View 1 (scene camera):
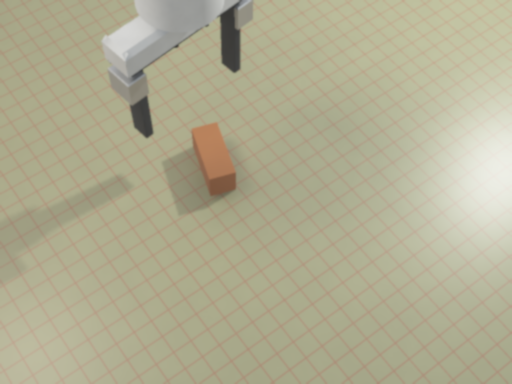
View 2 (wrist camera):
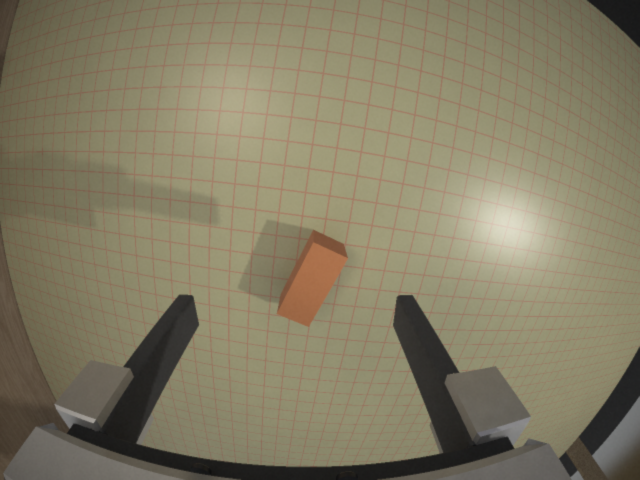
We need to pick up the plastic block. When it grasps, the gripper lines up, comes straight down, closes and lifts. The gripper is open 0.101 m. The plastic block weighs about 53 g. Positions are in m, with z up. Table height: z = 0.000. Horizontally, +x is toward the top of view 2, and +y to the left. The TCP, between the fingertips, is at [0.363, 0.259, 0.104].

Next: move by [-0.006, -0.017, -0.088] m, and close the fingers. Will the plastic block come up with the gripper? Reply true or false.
true
